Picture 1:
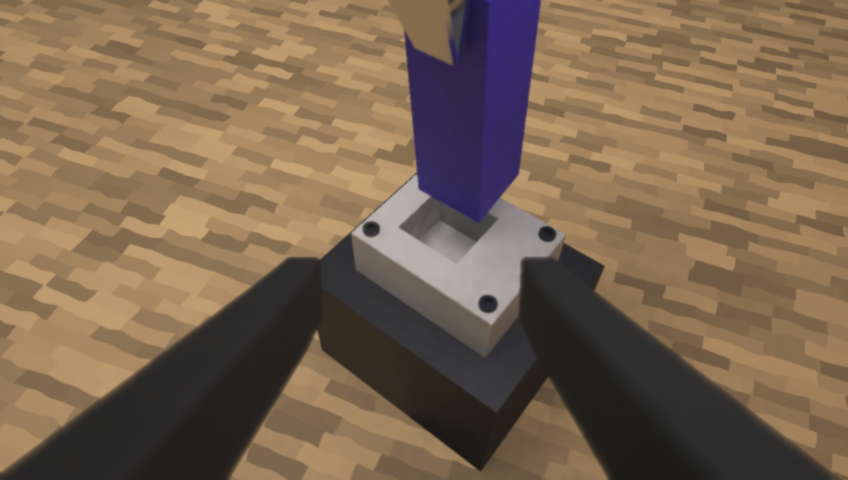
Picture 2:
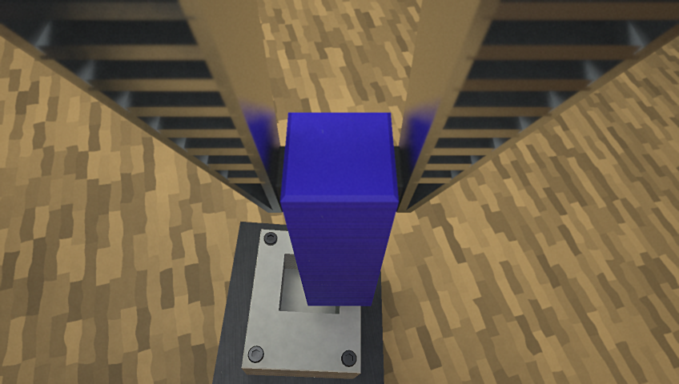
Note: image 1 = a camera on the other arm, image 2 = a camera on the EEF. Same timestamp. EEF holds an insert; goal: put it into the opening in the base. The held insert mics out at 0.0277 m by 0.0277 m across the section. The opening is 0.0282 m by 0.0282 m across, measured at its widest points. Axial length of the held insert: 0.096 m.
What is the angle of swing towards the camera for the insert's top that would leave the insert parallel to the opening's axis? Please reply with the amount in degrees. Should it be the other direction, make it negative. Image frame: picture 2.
-2

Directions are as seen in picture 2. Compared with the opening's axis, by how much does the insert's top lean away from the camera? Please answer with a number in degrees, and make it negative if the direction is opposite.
-2

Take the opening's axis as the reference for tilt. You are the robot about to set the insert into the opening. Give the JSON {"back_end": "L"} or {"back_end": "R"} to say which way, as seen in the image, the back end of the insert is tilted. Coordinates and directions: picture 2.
{"back_end": "L"}

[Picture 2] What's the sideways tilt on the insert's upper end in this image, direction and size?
Left, 6°

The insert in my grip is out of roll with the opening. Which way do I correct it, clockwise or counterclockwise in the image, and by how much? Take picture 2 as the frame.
Clockwise, by 2°.

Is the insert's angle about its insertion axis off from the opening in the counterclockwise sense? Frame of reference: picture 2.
Yes.

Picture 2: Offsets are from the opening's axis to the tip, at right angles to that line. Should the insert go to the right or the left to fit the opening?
It should go to the left.

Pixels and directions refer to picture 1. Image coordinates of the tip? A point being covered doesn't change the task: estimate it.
(468, 183)

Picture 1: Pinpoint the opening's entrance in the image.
(448, 222)

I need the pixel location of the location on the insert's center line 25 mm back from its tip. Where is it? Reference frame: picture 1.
(469, 139)

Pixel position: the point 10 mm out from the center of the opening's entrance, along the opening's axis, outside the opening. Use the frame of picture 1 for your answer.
(449, 205)

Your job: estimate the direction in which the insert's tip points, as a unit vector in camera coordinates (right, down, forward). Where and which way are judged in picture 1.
[0.05, 0.54, 0.84]

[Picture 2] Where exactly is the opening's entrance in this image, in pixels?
(311, 282)

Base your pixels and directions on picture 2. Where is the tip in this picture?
(339, 276)

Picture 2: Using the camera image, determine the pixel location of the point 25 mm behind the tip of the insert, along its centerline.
(339, 255)

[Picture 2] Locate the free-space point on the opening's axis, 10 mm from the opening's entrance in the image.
(312, 276)

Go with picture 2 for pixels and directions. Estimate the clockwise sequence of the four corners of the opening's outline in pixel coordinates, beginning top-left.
(284, 253), (340, 257), (339, 314), (278, 310)

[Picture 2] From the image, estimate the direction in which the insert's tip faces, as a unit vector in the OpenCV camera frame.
[0.00, 0.51, 0.86]

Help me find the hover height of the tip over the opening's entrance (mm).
11.7 mm

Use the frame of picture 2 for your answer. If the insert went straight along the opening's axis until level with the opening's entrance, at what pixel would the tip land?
(336, 283)

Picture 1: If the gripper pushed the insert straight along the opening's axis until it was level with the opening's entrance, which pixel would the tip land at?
(466, 204)
